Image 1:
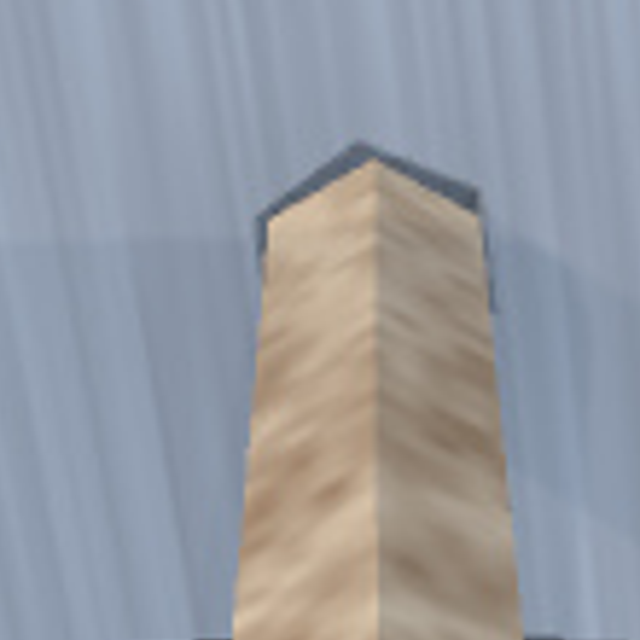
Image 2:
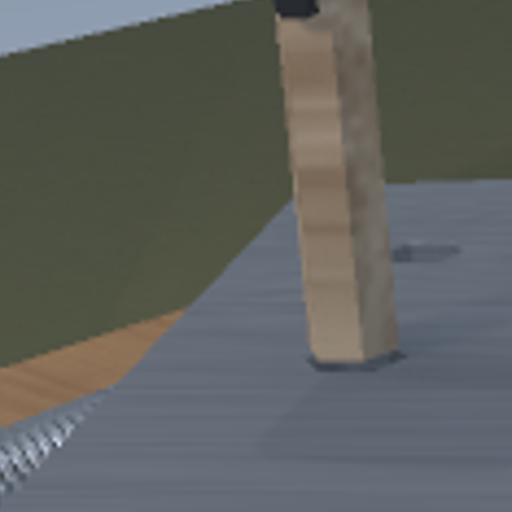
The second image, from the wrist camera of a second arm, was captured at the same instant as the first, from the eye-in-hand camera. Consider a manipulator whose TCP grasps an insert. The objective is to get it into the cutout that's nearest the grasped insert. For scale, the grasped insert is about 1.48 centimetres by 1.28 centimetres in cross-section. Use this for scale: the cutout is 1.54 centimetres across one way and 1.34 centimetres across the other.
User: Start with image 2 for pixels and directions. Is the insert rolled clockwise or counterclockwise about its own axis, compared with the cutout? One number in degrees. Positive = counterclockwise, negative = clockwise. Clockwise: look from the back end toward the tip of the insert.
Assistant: -7
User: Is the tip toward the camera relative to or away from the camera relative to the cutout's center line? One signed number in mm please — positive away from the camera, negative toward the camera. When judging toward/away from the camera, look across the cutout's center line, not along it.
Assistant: 0.0
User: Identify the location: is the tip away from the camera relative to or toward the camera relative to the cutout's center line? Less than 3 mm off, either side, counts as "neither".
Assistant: neither
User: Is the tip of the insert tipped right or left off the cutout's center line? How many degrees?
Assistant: 0 degrees
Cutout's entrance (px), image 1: (375, 267)
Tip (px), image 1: (374, 275)
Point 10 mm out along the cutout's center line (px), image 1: (375, 325)
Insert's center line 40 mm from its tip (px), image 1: (376, 558)
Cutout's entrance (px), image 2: (355, 357)
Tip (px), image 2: (354, 347)
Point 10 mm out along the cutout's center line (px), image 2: (349, 296)
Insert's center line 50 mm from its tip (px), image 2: (323, 30)
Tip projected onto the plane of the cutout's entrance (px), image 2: (355, 357)
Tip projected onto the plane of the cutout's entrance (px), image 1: (374, 266)
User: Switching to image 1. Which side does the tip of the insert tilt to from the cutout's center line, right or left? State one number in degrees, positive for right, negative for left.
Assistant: 0
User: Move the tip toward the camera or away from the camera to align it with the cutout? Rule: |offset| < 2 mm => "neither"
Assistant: neither
